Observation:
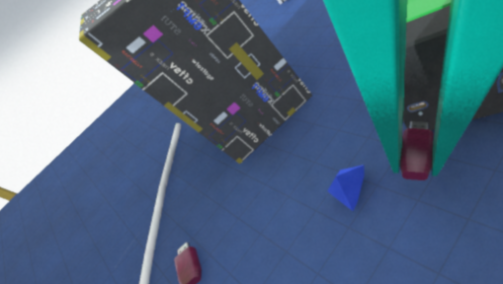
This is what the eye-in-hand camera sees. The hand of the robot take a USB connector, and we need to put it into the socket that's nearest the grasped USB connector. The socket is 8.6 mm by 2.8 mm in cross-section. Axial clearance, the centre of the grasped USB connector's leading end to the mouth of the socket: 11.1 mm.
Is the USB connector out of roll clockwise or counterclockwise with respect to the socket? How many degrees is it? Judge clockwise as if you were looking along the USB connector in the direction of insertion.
clockwise, 22°
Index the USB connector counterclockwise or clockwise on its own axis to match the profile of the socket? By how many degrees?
counterclockwise, 22°
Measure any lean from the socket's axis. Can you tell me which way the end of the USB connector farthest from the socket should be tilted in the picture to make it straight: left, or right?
Right
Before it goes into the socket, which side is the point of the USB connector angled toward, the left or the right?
It's angled toward the right.
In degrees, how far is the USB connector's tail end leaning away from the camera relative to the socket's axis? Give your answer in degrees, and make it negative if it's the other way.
-6
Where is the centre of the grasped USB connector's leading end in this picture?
(419, 123)
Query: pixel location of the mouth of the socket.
(417, 106)
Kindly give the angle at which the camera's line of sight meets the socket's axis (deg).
41°
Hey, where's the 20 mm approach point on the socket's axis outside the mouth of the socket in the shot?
(417, 137)
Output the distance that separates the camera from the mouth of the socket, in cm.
15.2 cm
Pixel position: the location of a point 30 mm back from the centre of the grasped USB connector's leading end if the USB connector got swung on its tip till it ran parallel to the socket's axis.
(418, 176)
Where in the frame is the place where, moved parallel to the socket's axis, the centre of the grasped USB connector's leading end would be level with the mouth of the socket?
(419, 106)
